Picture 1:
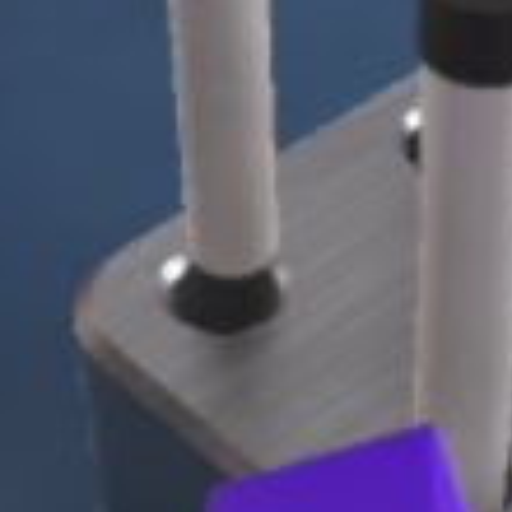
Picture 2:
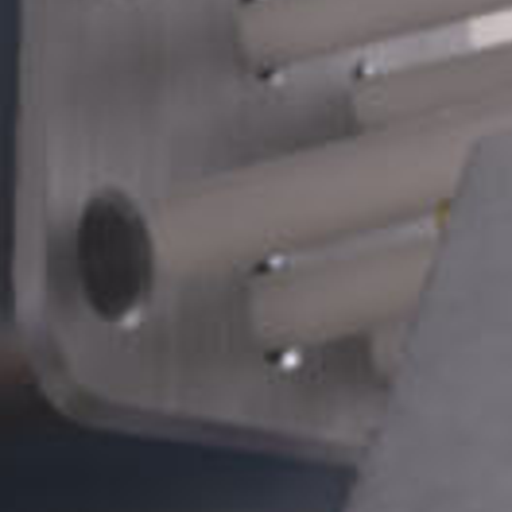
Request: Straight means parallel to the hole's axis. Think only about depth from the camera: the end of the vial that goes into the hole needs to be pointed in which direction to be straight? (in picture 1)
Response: Away from the camera
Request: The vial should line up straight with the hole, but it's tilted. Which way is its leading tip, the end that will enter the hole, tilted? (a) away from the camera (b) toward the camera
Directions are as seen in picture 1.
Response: b
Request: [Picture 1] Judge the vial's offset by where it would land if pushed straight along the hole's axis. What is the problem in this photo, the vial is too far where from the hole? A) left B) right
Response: B
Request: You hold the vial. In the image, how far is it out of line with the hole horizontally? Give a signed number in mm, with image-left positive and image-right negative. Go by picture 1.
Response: -1 mm
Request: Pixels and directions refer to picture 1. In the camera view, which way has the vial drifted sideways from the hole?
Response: To the right
